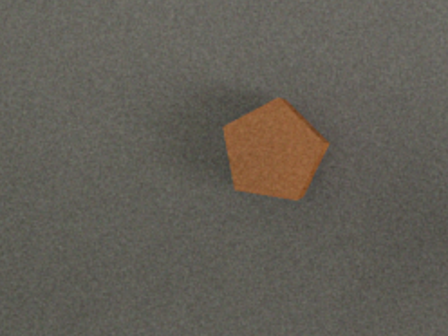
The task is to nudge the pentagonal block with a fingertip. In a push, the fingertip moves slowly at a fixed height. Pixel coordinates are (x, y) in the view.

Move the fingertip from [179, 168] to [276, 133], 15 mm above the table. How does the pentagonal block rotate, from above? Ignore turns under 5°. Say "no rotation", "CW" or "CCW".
CW
